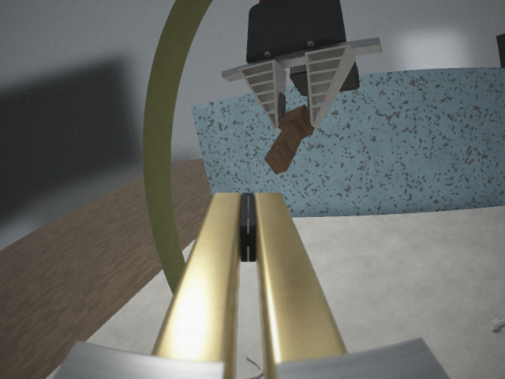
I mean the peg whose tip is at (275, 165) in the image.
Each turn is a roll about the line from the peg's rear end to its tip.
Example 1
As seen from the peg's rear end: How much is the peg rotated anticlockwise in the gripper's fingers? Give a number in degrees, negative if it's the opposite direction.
-16
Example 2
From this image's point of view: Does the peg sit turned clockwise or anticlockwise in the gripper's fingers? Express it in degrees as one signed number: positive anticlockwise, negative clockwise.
16
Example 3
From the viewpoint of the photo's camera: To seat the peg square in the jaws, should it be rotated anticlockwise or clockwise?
clockwise
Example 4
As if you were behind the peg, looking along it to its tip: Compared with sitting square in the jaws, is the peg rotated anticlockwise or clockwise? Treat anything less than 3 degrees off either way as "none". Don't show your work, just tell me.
clockwise
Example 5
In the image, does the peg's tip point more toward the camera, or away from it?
toward
